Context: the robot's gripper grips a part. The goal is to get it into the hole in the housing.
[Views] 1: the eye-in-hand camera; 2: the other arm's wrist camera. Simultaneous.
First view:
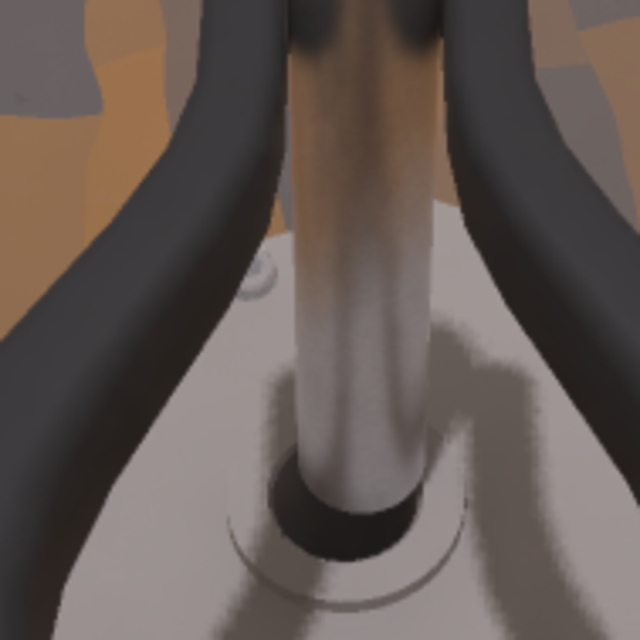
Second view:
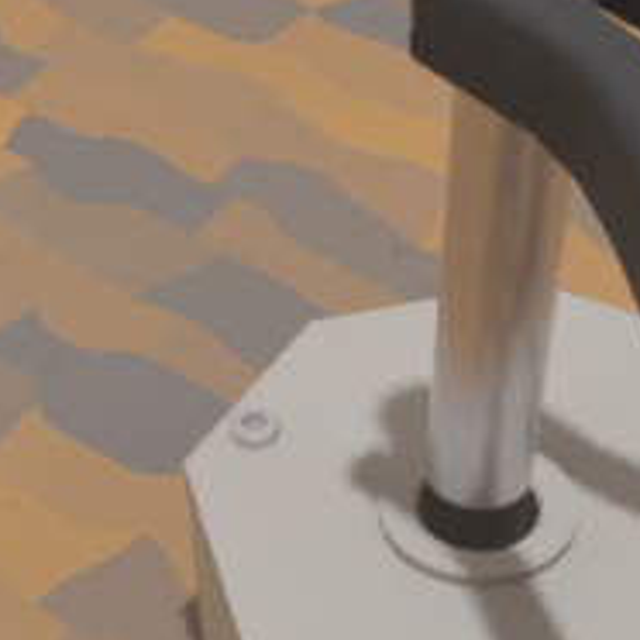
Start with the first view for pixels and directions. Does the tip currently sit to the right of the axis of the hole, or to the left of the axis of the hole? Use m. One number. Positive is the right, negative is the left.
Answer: 0.0017
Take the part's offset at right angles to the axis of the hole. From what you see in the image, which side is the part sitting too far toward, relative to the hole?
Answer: The right
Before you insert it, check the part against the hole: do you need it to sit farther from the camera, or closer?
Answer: Closer
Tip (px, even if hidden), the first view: (361, 465)
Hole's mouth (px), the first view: (345, 493)
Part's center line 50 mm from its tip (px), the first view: (363, 126)
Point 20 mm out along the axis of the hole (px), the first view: (342, 367)
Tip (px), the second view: (478, 479)
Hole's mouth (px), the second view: (478, 504)
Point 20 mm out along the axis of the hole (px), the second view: (488, 379)
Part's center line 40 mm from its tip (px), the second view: (507, 203)
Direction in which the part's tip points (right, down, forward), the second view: [-0.02, 0.62, 0.79]
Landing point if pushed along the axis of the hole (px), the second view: (477, 490)
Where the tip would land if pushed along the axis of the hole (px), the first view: (361, 476)
